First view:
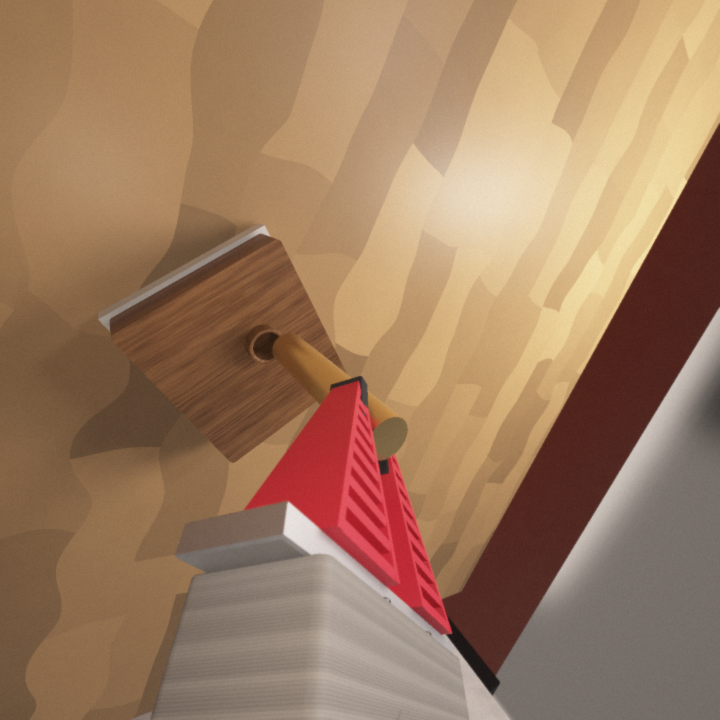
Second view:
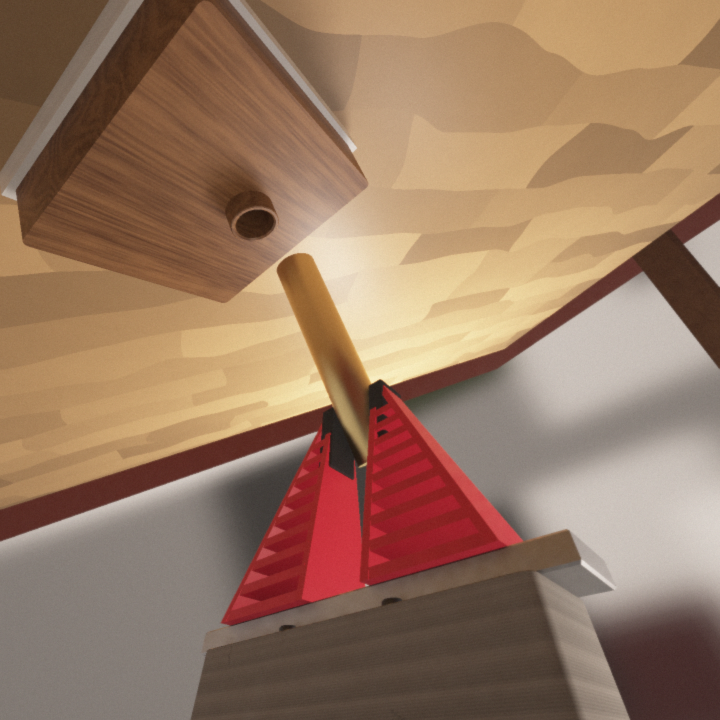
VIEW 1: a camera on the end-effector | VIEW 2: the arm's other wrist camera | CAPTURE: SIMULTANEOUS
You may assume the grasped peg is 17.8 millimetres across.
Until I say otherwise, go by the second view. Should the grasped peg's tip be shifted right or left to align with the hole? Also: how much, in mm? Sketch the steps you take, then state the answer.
Tip at (295, 266), hole at (255, 225)
Gap along the axis ≈ 28.0 mm
Pushed straight in, it lands at (276, 220)
Its miss has a component of 21.1 px right
Scale that way ≈ 2.12 px/mm
Offset = 21.1 / 2.12 = 10.0 mm
Final answer: Left, 10.0 mm
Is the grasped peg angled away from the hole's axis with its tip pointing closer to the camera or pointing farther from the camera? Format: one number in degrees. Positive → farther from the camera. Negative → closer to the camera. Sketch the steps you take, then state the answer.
If it were straight, the grasped peg would be seen about 55° from end-on
It's seen about 55° from end-on
Its rear end leans 55 - 55 = 0°
Final answer: 0
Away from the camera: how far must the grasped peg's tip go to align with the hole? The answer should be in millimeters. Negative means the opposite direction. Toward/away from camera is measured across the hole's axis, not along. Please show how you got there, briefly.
The second view: tip at (295, 266), hole at (255, 225)
The first view: tip at (288, 348), hole at (268, 347)
Let g be the gap along the axis, d the offset away from the second view's camera, and s the offset to the right in the second view
s ≈ 10.0 mm
In the second view it looks 21.4 mm out along the axis: 0.75 g + 0.66 d - 0.02 s = 21.4
In the first view it looks 7.1 mm across the axis (right is positive): 0.77 d + 0.63 s = 7.1
Solving: g = 27.9 mm, d = 1.0 mm
Final answer: -1.0
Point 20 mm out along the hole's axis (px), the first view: (280, 359)
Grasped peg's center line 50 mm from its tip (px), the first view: (331, 388)
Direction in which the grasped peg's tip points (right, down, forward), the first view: [-0.53, -0.37, 0.76]
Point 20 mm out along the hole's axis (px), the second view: (268, 258)
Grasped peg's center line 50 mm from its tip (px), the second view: (337, 361)
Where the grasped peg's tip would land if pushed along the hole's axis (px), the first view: (269, 331)
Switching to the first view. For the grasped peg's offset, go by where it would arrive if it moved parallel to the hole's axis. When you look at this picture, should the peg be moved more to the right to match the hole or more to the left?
left
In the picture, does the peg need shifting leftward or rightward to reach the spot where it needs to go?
It needs shifting leftward.
